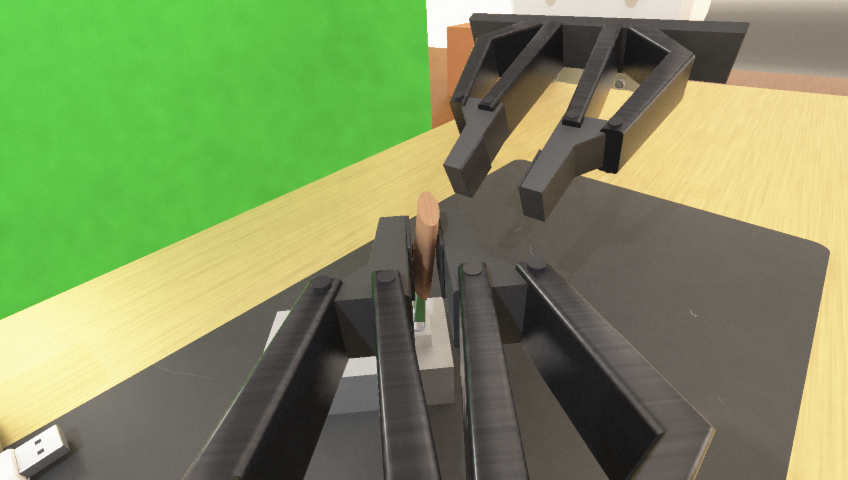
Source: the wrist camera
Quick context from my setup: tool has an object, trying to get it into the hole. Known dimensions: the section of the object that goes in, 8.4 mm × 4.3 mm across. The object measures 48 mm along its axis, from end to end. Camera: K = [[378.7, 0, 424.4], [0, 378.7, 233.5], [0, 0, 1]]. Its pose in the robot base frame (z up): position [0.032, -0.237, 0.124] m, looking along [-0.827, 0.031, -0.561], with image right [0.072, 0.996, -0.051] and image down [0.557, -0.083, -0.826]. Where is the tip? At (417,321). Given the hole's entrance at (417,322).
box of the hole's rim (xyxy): [410, 312, 425, 331]
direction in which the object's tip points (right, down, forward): [-0.08, 0.82, 0.57]
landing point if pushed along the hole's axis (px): (418,330)

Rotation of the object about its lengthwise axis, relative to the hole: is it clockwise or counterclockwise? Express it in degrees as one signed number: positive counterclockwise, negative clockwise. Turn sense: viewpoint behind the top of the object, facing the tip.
0

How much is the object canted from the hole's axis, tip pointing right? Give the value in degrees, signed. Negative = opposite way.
-7

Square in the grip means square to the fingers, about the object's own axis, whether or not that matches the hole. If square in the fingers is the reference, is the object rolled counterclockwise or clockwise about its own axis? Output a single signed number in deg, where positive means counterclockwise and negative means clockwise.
0

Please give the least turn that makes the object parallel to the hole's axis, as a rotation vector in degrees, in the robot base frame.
[7, -1, 0]

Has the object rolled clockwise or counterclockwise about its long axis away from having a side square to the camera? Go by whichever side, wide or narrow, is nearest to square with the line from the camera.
counterclockwise

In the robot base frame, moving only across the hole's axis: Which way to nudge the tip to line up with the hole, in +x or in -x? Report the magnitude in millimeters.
4.2 mm -x

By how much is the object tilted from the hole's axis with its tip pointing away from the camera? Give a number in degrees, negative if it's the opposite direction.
+1

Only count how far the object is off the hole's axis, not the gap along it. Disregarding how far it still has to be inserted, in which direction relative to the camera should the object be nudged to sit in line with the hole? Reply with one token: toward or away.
away

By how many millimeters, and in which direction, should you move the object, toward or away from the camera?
4.2 mm away from the camera

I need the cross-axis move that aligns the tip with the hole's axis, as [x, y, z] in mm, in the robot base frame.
[-4.2, 0.1, 0.0]
